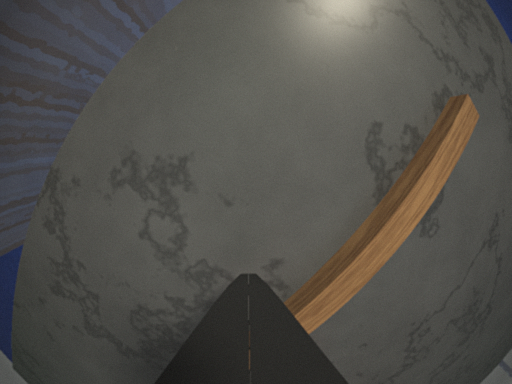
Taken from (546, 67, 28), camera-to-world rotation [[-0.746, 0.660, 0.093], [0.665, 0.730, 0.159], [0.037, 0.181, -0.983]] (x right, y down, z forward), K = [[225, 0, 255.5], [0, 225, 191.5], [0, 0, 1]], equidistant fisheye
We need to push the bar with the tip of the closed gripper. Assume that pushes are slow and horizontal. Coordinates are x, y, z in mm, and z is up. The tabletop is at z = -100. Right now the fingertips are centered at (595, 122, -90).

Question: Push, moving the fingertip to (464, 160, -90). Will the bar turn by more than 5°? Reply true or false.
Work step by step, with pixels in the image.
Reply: The push goes from (248, 277) to (428, 180).
In the image, it goes mostly right.
The center of mass is at (376, 240).
The push's line passes above the center of mass.
Pushing right, above the center of mass, turns it clockwise.
Answer: true
